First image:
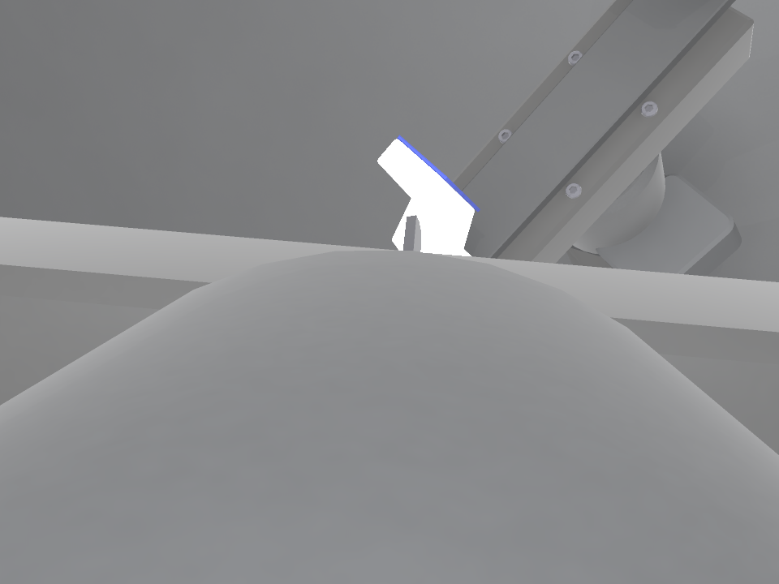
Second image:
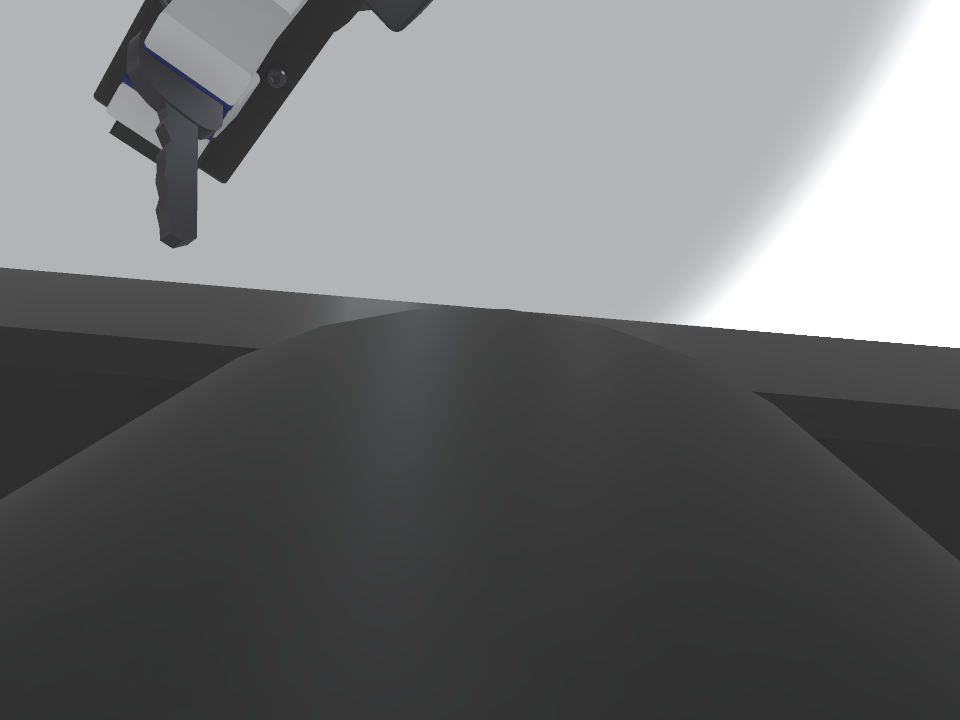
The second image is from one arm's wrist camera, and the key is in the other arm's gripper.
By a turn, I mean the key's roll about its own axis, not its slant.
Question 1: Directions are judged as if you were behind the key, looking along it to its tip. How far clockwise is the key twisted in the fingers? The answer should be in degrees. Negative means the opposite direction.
-16
